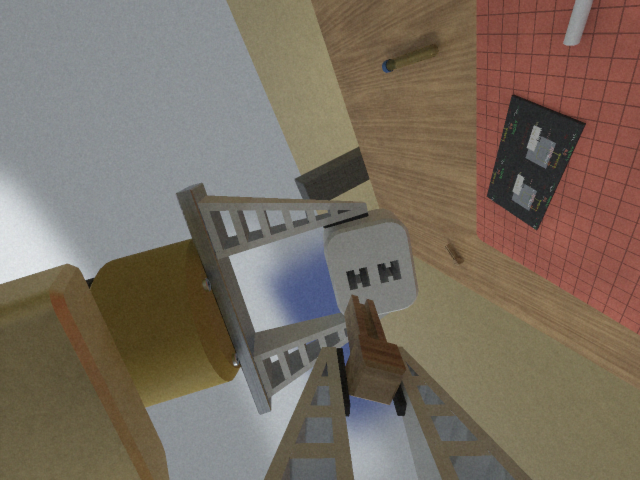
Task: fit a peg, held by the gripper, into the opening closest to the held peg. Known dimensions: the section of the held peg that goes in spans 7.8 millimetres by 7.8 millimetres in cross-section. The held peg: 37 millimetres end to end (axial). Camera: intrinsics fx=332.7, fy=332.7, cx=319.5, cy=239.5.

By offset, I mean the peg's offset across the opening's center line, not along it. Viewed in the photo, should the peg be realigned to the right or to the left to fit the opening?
Right
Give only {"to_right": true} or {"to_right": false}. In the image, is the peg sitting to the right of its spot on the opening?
{"to_right": false}
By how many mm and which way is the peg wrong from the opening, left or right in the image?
2.7 mm left
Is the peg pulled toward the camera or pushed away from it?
pulled
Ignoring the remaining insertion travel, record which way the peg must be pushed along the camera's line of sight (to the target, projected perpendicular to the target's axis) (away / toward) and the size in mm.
Away, 2.6 mm
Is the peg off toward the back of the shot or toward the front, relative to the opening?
Toward the front
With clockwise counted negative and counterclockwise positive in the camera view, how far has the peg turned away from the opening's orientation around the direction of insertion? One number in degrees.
-31°
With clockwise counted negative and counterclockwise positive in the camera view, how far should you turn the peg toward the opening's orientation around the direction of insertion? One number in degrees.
+31°
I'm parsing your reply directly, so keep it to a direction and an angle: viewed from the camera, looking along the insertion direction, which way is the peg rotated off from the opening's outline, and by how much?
clockwise 31°
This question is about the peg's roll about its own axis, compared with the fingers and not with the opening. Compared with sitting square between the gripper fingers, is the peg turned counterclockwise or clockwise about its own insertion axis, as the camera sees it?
Clockwise
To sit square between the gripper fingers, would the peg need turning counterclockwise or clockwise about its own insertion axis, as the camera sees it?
Counterclockwise
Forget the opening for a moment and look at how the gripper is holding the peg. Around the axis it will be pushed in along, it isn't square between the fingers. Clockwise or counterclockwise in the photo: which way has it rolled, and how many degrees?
clockwise, 16 degrees
